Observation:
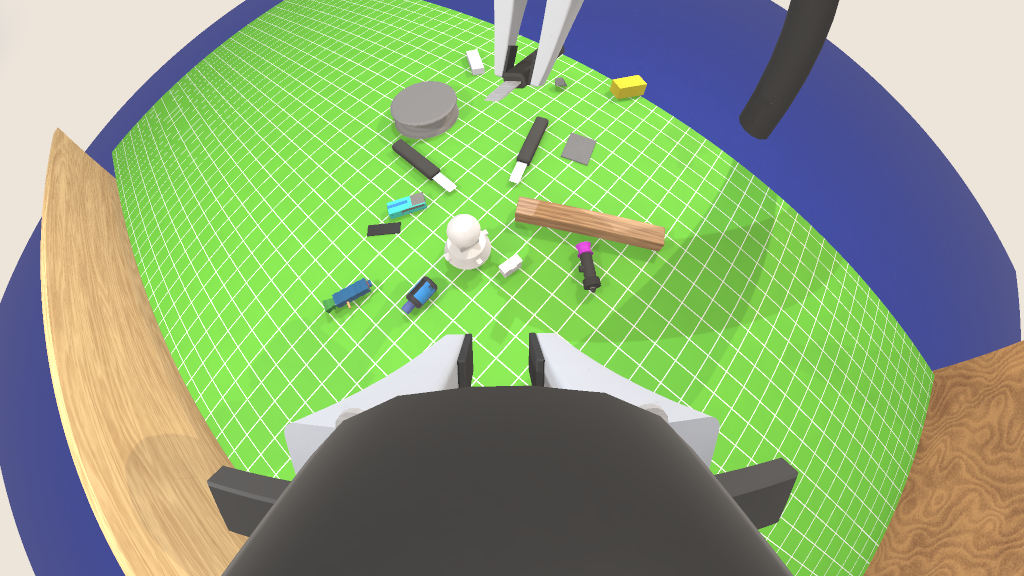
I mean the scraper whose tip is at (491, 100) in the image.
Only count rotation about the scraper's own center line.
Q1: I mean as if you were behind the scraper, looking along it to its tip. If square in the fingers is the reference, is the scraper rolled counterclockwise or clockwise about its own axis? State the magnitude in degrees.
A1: Clockwise, 14°
